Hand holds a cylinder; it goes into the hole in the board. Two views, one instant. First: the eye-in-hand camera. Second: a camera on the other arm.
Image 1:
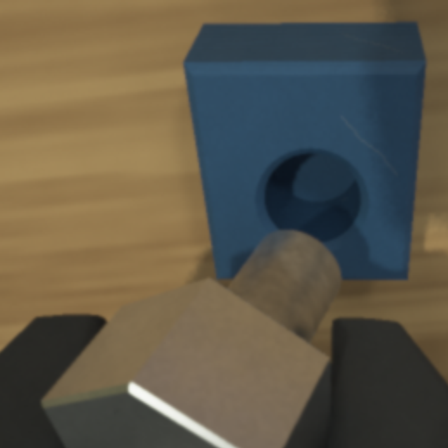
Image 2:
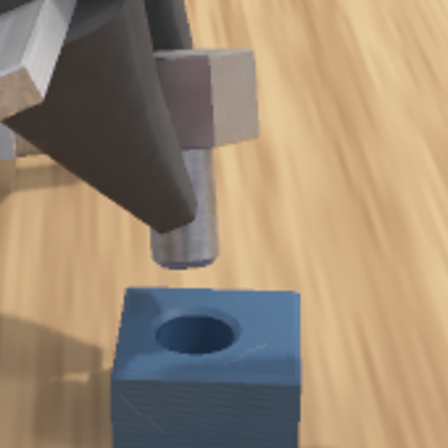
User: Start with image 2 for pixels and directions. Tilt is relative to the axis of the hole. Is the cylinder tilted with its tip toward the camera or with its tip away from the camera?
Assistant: It's tilted 20° with its tip toward the camera.
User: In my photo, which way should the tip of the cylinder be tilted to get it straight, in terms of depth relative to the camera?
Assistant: Away from the camera
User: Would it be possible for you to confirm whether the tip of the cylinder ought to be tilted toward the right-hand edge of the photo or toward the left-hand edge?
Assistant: It ought to be tilted toward the left-hand edge.
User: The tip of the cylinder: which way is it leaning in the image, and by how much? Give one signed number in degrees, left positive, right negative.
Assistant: -4°
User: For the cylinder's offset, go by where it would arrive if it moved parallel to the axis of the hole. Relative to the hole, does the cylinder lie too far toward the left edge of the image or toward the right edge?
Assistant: It lies too far toward the left edge.
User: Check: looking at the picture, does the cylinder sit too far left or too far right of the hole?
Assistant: Too far left
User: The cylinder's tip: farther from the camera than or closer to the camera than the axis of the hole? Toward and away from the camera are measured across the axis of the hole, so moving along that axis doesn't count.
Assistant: Farther
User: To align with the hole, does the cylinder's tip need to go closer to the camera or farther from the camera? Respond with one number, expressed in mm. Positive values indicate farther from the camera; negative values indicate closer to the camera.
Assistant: -0.8
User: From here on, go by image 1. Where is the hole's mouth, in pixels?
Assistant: (312, 204)
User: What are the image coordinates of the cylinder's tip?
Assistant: (302, 262)
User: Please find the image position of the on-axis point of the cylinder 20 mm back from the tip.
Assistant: (237, 365)
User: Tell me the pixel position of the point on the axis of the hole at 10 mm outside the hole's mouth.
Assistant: (309, 240)
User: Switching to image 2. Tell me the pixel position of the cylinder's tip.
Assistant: (186, 264)
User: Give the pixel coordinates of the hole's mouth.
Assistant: (195, 329)
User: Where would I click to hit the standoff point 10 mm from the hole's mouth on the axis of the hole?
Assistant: (195, 281)
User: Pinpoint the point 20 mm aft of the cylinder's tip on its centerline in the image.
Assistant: (178, 151)
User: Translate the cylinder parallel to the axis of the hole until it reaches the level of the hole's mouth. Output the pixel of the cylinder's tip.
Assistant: (186, 327)
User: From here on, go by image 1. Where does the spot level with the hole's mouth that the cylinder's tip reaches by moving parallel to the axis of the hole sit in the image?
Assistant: (307, 214)
